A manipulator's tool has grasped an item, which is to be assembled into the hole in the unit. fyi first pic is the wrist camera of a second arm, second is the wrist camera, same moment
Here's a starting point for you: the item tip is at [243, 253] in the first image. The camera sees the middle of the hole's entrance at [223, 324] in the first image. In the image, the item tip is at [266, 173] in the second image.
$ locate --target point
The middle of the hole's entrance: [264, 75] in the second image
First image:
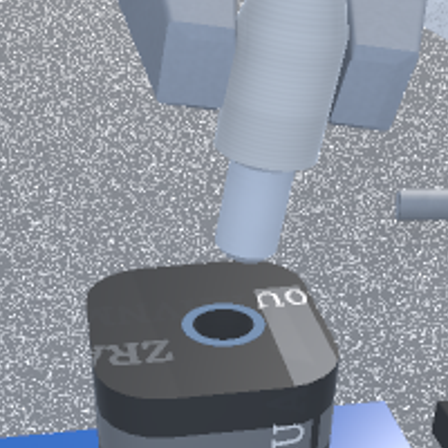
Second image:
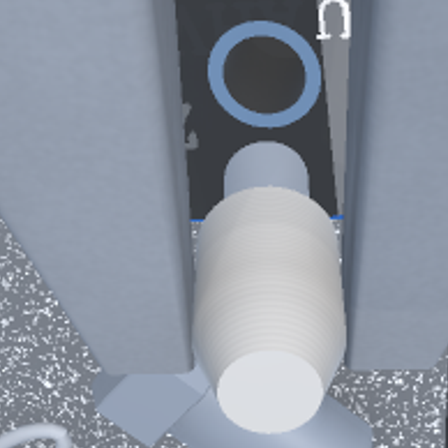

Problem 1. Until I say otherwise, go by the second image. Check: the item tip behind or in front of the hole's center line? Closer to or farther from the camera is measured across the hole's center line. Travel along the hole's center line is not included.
behind
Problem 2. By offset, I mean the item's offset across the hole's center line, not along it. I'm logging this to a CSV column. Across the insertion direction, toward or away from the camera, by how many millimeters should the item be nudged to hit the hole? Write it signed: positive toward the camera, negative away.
3
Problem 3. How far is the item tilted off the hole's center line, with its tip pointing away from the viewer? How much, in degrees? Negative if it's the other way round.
3
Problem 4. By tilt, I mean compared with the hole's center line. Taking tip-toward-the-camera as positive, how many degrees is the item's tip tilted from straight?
-3 degrees
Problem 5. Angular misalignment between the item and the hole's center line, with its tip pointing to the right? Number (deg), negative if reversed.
-9
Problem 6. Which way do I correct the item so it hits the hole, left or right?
left
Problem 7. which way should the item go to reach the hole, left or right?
left
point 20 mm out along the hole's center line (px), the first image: [225, 193]
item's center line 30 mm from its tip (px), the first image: [295, 12]
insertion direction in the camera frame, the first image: [0.05, 0.80, 0.59]
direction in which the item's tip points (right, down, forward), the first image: [-0.12, 0.80, 0.59]
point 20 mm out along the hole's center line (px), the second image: [230, 168]
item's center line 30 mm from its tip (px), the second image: [269, 352]
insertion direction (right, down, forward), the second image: [0.16, -0.62, 0.77]
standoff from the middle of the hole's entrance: 13 mm
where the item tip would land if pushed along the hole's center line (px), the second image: [285, 112]
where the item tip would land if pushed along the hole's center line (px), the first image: [241, 338]
